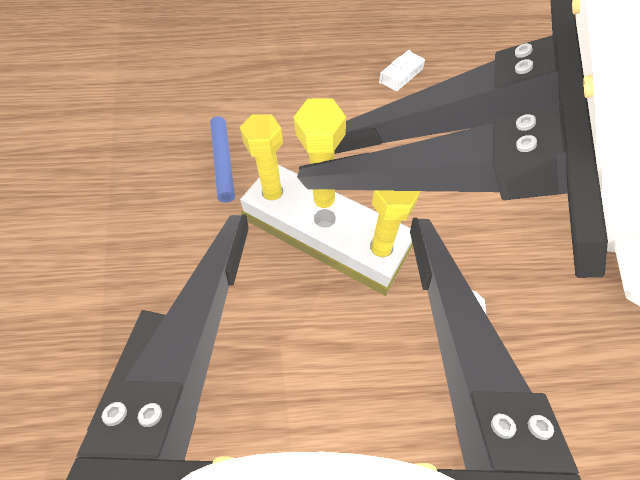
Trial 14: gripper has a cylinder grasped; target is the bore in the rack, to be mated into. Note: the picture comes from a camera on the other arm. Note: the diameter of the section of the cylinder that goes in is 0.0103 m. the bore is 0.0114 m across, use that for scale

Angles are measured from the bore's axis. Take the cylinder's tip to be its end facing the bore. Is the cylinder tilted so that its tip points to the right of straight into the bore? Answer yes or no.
yes

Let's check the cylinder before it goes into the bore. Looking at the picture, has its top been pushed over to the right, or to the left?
Left

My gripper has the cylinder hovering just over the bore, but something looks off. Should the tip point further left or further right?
Further left.

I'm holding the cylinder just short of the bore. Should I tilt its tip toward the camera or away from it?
Toward the camera.

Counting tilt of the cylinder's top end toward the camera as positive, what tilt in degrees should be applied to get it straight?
-7.0°
